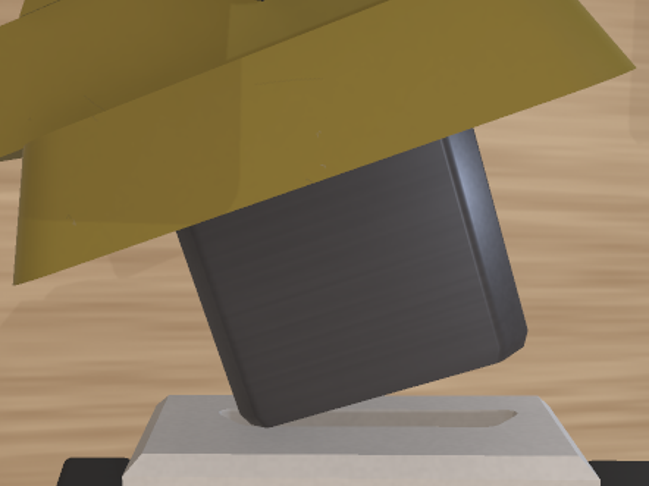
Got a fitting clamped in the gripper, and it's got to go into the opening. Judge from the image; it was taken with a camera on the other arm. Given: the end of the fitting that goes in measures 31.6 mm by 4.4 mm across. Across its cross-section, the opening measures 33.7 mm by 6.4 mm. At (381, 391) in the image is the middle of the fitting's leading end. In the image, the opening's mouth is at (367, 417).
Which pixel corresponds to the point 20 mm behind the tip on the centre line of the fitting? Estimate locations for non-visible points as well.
(323, 206)
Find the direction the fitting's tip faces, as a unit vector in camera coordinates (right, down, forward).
[0.33, 0.91, 0.26]
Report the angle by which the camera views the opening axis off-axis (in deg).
72 degrees
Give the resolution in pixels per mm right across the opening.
9.0
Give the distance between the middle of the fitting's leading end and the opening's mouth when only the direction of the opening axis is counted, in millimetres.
4.9 mm
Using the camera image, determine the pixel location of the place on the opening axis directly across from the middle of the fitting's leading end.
(368, 375)
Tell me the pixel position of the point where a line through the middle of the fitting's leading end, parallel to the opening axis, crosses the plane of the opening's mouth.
(380, 435)
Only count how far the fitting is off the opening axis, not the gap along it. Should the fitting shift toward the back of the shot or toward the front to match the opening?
Toward the back
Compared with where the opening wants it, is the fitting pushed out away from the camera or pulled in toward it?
Pulled in
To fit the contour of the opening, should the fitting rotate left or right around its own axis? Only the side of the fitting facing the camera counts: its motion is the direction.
Right
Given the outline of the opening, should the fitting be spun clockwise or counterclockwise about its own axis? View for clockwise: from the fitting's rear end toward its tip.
Counterclockwise
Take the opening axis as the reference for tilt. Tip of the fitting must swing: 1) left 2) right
1
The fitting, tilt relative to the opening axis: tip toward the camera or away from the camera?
Toward
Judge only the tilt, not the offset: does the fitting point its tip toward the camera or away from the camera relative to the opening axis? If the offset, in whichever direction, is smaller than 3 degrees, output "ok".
ok
